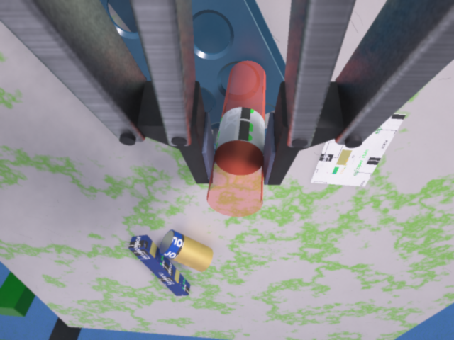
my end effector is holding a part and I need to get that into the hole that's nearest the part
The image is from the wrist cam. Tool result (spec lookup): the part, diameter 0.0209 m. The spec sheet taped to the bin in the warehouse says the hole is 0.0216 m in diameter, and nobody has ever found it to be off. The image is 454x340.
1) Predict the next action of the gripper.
Tilt the part's tail end 2.5° right and 2.3° toward the camera, pivoting on its leading end. Move the part 5 mm left and 4 mm away from the camera. Then push it straight in.

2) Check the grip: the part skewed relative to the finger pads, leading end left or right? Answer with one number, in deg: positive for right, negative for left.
3.6

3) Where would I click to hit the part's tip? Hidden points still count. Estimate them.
(247, 77)

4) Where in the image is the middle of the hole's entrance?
(238, 82)

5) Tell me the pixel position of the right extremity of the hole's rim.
(256, 82)

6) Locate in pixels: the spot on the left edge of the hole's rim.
(220, 81)

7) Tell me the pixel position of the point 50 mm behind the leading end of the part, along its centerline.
(241, 133)

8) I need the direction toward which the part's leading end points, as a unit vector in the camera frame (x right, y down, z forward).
[0.10, -0.73, 0.67]

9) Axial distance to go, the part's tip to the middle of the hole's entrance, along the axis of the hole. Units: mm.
2 mm

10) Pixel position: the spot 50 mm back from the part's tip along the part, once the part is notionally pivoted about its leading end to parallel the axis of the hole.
(246, 130)

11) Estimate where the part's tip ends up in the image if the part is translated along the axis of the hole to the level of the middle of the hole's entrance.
(247, 75)

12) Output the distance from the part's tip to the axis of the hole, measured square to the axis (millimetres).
7 mm
